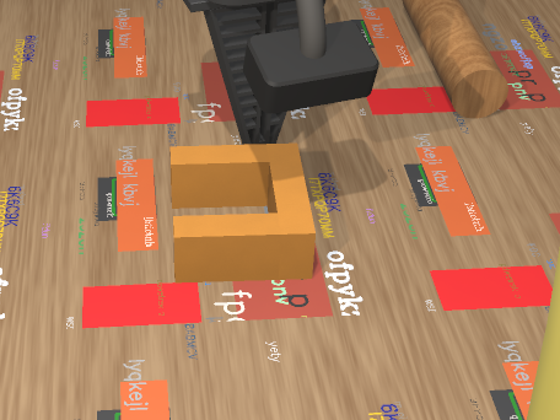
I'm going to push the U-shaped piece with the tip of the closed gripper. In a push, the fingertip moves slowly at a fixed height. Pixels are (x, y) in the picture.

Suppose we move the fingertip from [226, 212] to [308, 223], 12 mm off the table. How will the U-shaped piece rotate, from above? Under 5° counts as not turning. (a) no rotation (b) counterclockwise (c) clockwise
a

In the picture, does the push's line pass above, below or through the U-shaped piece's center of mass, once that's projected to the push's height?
Through it

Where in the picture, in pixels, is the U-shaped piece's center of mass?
[250, 209]

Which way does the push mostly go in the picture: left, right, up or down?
right
